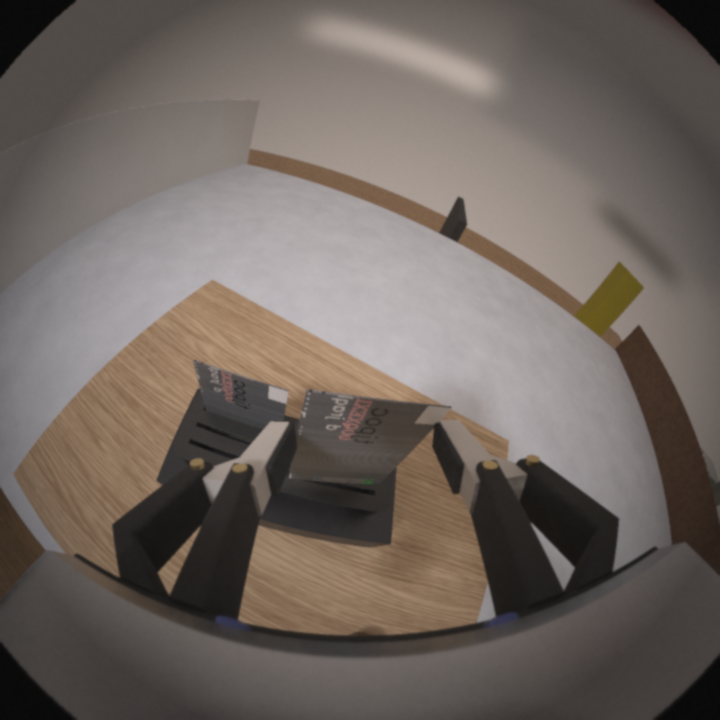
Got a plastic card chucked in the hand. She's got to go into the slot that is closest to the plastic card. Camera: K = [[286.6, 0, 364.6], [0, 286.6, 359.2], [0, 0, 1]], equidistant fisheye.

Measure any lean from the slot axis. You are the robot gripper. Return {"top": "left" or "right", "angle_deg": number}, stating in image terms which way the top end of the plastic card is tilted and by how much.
{"top": "left", "angle_deg": 1.5}
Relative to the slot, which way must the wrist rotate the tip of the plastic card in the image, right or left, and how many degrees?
Left, 1.5 degrees
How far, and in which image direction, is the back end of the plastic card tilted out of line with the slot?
1.5° to the left
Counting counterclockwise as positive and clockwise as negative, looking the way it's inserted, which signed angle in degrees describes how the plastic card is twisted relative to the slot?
9.1°
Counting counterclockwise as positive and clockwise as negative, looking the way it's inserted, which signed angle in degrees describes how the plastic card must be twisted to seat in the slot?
-9.1°
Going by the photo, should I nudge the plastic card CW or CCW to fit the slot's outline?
Nudge it 9.1° CW.
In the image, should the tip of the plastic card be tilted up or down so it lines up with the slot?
up
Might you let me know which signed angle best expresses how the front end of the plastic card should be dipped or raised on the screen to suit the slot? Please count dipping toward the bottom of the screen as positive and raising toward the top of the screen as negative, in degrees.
-3.5°
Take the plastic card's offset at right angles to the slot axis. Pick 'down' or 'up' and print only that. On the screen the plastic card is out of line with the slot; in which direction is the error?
down
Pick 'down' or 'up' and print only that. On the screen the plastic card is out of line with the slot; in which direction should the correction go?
up
